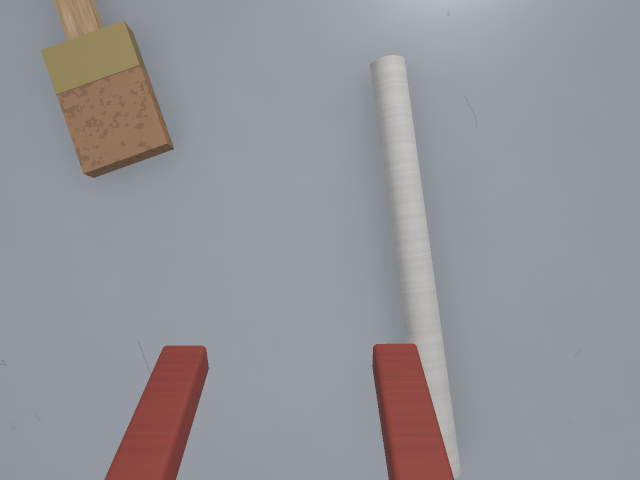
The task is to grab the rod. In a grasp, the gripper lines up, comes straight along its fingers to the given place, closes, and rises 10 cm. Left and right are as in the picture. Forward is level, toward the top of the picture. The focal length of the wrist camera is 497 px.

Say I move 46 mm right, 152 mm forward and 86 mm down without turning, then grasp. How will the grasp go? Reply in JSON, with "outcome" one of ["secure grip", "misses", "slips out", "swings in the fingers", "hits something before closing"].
{"outcome": "misses"}

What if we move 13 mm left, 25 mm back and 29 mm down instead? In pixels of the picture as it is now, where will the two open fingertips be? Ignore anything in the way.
[188, 414] and [329, 413]

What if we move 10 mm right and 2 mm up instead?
[239, 359] and [406, 357]
